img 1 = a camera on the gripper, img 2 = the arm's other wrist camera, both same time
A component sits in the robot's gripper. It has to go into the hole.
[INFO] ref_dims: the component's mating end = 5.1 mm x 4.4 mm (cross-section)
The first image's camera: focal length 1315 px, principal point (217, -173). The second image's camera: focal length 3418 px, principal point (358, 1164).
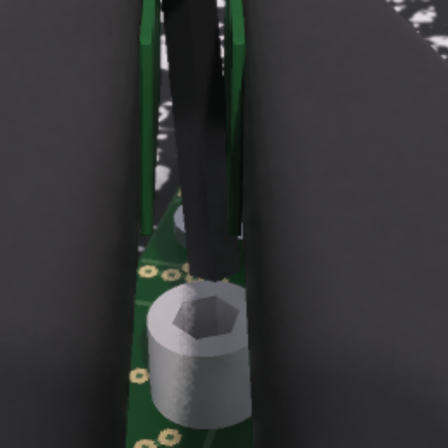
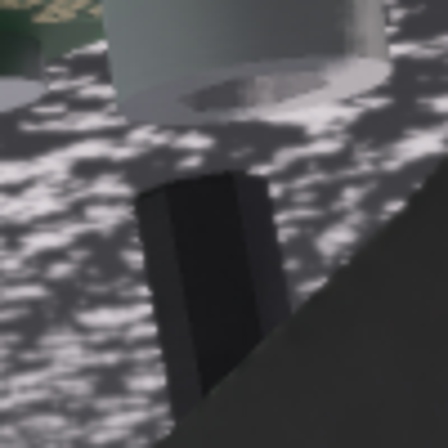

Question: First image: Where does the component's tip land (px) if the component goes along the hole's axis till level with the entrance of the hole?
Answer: (215, 291)
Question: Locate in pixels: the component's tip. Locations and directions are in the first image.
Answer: (215, 267)
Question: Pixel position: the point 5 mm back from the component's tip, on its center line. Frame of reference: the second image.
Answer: (223, 319)
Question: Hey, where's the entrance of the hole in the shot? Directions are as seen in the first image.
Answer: (206, 317)
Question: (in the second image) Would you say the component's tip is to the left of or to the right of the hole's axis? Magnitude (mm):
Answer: 2.5 mm left
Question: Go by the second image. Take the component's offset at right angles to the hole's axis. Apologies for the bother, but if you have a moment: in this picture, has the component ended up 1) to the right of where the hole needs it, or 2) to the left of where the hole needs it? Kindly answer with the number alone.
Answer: 2
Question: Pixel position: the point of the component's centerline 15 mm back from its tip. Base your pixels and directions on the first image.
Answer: (199, 110)
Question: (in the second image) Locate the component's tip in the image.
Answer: (198, 182)
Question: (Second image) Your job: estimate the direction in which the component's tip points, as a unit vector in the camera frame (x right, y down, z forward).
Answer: [-0.18, -0.97, -0.16]
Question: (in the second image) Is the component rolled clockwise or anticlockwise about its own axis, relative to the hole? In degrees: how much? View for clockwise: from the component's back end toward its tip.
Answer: 16 degrees anticlockwise
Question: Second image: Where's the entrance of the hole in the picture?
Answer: (254, 91)
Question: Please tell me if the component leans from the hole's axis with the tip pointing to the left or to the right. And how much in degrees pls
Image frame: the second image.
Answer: 2 degrees left
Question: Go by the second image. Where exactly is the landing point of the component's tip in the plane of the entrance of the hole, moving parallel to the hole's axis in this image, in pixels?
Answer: (189, 115)
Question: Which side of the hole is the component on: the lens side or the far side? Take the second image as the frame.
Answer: the far side
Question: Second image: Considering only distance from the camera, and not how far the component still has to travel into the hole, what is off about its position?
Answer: It is too far from the camera
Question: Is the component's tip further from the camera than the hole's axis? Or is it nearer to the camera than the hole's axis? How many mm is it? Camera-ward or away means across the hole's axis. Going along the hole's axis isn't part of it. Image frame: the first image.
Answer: 3.4 mm further
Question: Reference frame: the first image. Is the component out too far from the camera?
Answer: Yes
